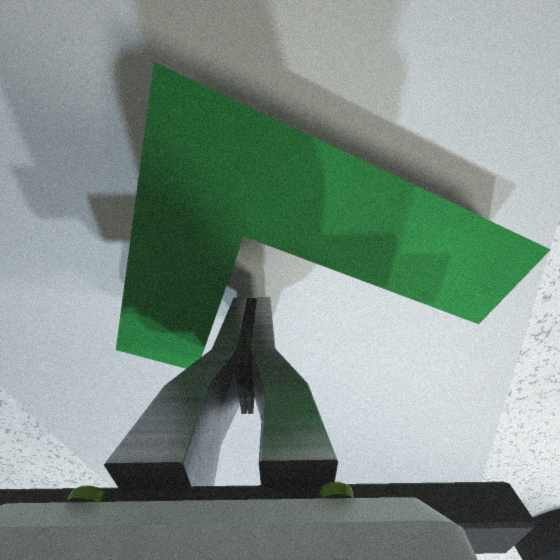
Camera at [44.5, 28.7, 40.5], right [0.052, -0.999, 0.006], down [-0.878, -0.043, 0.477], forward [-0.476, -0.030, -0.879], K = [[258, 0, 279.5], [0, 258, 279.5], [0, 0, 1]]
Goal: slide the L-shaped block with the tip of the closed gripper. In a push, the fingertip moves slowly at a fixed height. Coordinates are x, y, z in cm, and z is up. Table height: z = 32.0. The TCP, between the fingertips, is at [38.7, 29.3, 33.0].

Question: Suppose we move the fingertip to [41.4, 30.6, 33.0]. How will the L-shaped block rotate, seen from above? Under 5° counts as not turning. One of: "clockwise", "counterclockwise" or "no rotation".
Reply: clockwise

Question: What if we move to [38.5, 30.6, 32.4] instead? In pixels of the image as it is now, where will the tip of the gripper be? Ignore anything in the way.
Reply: [220, 314]

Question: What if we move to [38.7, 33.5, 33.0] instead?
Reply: [136, 316]

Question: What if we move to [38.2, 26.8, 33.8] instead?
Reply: [324, 348]

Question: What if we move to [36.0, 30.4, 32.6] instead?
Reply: [229, 365]
